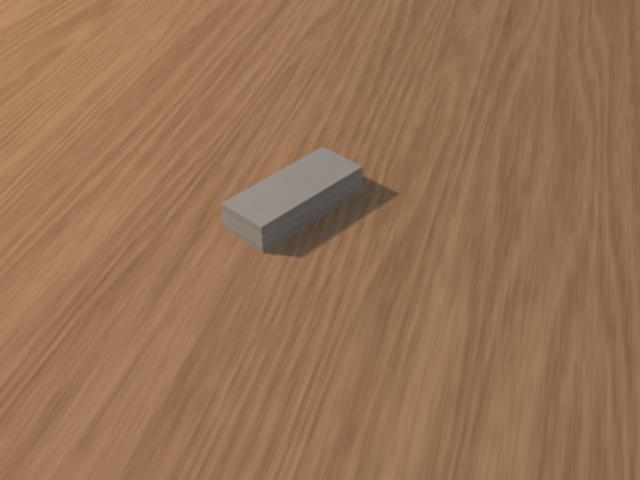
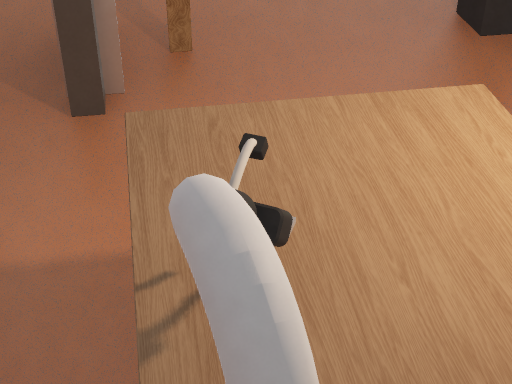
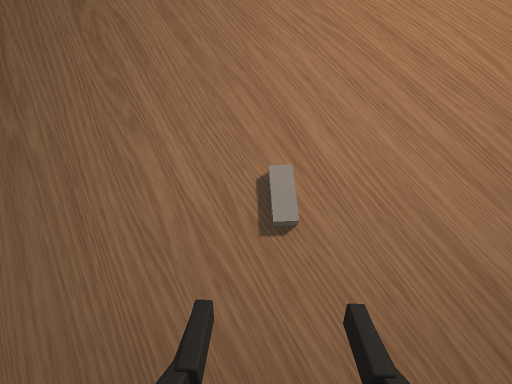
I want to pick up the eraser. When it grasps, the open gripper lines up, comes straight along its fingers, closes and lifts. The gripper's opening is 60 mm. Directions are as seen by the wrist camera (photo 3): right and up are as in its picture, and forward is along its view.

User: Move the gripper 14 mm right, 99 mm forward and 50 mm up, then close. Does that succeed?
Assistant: Yes

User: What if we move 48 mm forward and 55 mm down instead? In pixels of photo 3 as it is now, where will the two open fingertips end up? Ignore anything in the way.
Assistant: (225, 361) and (319, 364)

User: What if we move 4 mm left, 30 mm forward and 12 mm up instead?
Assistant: (214, 265) and (319, 267)
